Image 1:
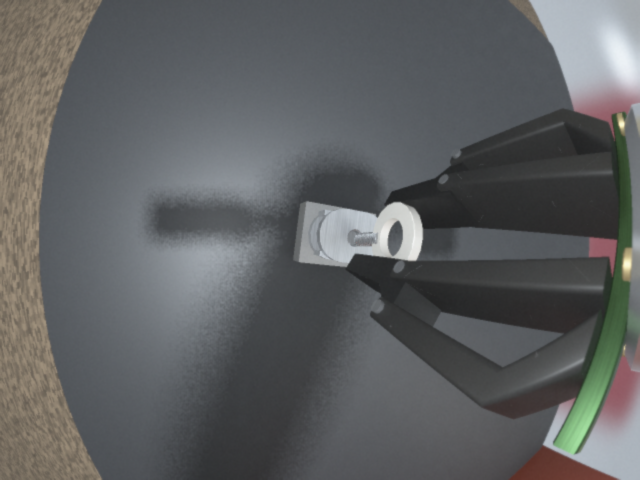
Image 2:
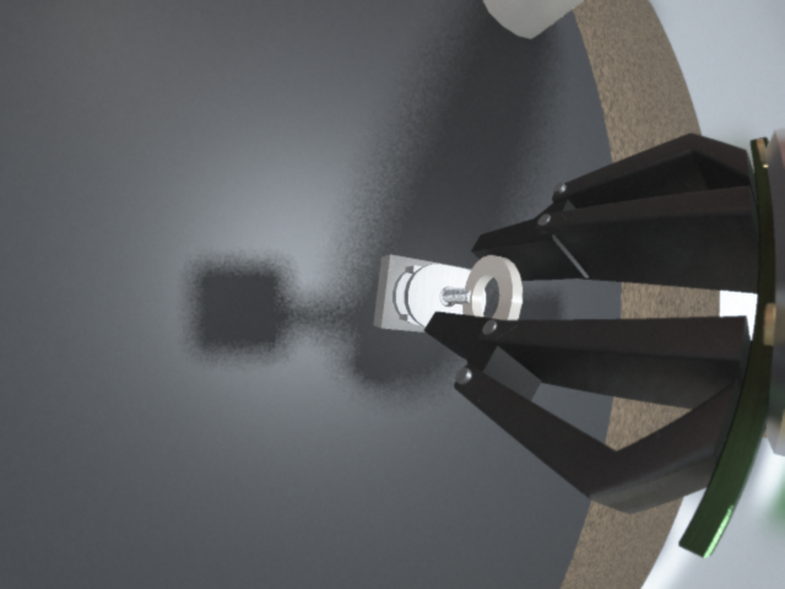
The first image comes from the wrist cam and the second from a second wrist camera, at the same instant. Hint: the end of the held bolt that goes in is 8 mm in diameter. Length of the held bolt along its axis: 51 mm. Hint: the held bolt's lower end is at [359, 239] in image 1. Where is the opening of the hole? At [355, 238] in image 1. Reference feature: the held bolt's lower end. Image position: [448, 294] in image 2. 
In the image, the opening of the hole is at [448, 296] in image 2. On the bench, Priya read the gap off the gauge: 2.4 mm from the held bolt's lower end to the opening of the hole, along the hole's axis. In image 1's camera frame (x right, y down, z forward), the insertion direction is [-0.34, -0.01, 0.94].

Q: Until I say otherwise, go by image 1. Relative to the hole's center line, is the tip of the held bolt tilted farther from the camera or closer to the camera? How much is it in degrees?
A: 1 degree closer
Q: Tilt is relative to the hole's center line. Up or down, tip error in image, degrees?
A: Down 2°
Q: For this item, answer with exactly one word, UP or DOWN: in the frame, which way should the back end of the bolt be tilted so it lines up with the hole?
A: DOWN
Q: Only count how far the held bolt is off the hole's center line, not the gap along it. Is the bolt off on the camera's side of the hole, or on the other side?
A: the other side
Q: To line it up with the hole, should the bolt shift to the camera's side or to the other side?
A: the camera's side
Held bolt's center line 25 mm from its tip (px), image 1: [383, 238]
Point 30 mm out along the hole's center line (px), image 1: [383, 238]
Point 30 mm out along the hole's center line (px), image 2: [484, 298]
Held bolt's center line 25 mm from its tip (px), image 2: [477, 297]
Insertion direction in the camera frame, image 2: [-0.34, -0.01, 0.94]
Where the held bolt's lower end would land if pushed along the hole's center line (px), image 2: [446, 294]
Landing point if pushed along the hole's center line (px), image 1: [357, 239]
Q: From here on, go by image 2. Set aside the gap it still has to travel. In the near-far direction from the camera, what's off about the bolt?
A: It's too near the camera.
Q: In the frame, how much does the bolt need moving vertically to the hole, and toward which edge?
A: 1.0 mm, toward the bottom edge
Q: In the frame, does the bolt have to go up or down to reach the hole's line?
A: It has to go down in the frame.
